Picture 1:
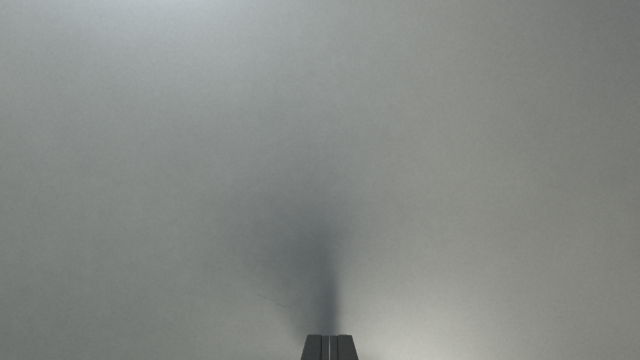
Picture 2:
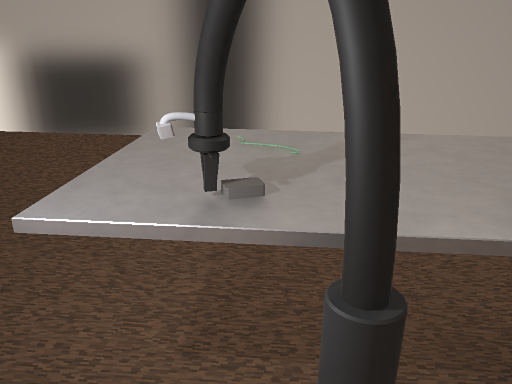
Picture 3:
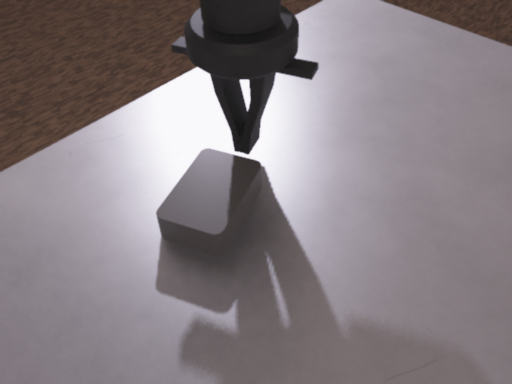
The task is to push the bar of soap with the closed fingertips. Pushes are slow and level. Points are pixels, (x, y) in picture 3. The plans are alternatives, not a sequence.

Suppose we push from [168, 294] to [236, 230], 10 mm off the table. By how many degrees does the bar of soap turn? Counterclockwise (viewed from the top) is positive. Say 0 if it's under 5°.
24

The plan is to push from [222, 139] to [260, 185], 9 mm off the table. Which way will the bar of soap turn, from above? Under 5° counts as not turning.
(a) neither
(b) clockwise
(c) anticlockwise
b

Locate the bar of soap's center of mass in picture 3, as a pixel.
[212, 198]

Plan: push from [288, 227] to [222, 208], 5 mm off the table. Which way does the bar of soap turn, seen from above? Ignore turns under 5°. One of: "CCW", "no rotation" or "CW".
no rotation

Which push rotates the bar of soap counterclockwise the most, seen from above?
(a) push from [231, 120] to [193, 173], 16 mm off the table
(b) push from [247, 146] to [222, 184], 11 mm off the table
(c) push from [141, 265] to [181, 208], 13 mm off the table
(a)

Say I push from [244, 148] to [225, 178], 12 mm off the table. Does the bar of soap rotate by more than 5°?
No.

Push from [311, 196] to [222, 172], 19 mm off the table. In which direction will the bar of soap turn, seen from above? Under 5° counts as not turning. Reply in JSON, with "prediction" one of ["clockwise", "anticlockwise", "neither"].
{"prediction": "anticlockwise"}

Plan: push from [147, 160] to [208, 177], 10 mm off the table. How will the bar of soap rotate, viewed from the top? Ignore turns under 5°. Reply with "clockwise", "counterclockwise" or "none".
clockwise

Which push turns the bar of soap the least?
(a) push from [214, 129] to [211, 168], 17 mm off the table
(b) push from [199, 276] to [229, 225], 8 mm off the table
(a)
